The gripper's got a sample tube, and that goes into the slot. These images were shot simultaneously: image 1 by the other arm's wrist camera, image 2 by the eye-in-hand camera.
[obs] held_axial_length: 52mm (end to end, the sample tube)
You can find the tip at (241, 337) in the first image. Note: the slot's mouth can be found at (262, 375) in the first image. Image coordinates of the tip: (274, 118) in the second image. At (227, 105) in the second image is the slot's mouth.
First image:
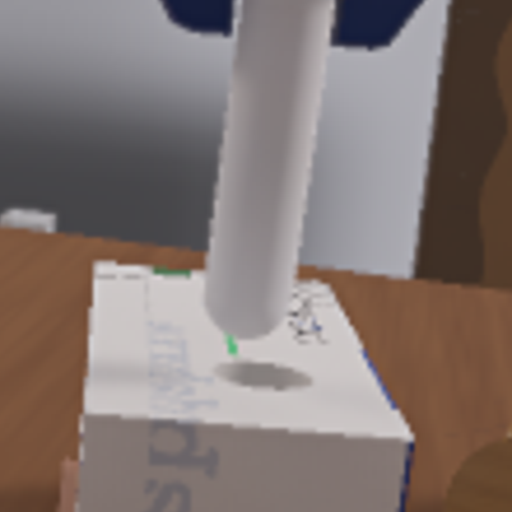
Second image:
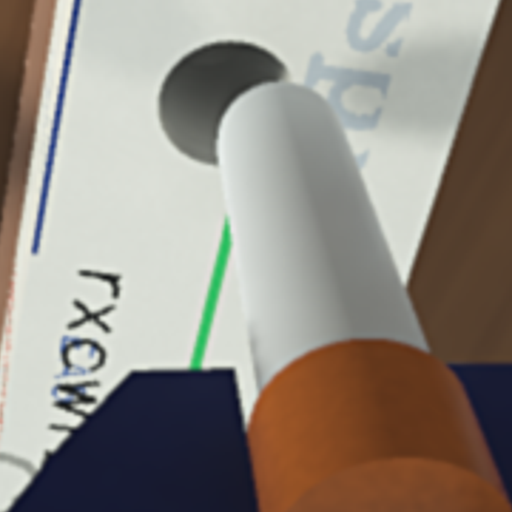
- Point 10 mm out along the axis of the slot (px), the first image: (271, 296)
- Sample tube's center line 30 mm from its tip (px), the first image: (275, 90)
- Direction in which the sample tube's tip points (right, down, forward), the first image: [-0.14, 0.95, 0.29]
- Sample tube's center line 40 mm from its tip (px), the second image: (352, 408)
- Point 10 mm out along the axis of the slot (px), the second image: (239, 158)
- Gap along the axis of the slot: 5.0 mm
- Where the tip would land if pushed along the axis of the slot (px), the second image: (266, 93)
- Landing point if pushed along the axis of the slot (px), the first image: (237, 376)
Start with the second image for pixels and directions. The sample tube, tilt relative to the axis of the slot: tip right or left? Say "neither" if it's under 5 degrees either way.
neither
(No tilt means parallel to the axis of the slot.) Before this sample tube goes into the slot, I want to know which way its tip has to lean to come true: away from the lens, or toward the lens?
Toward the lens
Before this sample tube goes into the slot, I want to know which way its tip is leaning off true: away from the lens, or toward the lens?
Away from the lens
